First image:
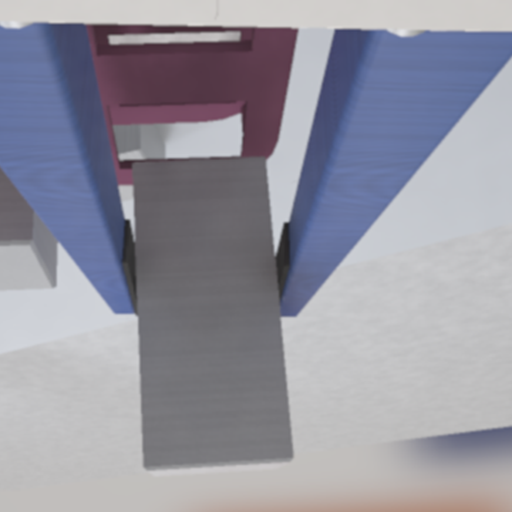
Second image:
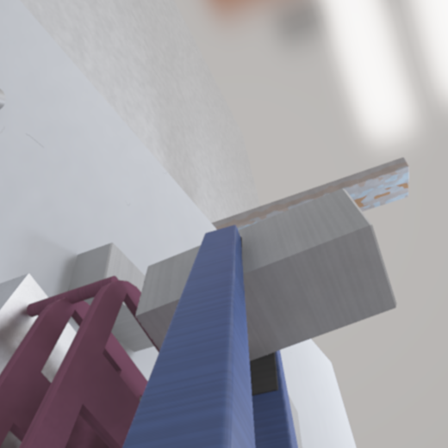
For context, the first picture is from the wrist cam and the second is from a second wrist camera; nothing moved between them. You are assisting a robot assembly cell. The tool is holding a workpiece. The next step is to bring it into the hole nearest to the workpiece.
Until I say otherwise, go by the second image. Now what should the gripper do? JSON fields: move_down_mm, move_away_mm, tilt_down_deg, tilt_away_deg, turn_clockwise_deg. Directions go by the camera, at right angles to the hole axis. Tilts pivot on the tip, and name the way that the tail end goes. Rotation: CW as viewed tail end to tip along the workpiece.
{"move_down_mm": 7.6, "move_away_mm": -1.4, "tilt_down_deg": 4, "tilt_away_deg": -3, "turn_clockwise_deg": 0}
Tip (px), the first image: [198, 182]
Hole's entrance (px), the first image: [178, 137]
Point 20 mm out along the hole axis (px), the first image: [181, 205]
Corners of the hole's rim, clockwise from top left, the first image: [106, 105], [247, 100], [241, 165], [119, 169]
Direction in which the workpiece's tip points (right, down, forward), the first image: [-0.06, -0.97, 0.25]
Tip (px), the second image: [163, 324]
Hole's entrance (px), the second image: [140, 355]
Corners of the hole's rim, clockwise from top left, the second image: [126, 292], [169, 356], [156, 422], [102, 353]
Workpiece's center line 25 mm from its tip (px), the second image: [231, 298]
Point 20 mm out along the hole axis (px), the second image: [195, 339]
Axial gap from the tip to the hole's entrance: 1.0 cm
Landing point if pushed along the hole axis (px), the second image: [138, 331]
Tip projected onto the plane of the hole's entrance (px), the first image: [197, 151]
